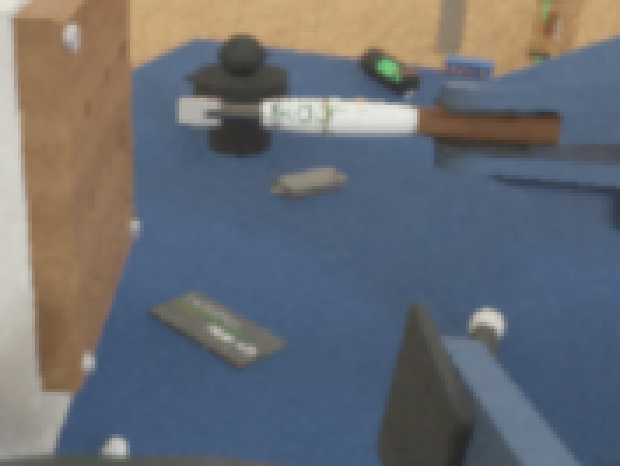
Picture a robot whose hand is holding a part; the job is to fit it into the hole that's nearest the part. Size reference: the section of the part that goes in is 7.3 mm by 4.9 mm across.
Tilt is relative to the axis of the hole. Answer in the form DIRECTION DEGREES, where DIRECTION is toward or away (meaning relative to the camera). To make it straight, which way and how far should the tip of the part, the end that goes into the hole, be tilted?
away 4
